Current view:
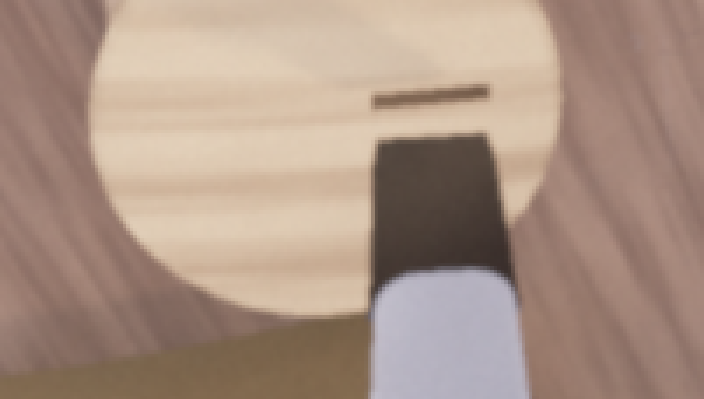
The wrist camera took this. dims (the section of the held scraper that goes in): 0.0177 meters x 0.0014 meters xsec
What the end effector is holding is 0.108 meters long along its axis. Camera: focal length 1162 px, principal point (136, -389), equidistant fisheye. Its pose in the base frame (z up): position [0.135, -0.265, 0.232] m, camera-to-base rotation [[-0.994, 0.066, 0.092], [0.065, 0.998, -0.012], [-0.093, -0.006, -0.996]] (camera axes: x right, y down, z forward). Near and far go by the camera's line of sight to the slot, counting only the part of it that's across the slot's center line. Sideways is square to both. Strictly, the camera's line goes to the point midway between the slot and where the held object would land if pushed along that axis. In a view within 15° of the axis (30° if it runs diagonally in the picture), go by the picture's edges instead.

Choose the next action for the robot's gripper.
Swing the held scraper's tail end 7 deg to the right, pivoting on its leading end. Move the held scraper 2.0 mm to the right and 0.8 mm nearer to the camera. Then slide it straight in.
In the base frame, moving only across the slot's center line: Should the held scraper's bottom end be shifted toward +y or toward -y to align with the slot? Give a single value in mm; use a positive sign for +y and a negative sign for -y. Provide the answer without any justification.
-1.3
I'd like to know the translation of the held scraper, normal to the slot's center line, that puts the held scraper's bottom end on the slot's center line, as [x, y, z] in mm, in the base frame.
[-1.6, -1.3, 0.0]
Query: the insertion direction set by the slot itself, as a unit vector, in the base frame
[0.00, 0.00, -1.00]
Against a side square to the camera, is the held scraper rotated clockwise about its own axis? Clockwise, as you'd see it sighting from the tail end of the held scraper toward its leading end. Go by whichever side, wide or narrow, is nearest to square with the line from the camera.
Yes
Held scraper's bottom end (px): (431, 137)
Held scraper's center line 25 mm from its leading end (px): (438, 227)
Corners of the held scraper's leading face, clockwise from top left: (376, 138), (486, 131), (486, 135), (376, 142)
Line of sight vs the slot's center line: 25 deg
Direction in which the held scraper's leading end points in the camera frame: [0.19, -0.06, 0.98]
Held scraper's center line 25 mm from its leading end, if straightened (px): (459, 216)
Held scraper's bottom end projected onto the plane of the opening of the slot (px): (420, 105)
